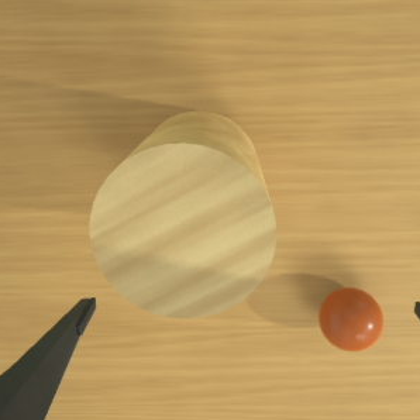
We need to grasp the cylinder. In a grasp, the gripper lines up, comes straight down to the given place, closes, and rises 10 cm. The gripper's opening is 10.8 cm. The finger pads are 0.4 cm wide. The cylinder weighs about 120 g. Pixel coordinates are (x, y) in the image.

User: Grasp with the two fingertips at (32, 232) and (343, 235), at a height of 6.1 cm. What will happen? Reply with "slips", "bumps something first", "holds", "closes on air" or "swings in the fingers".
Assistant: holds
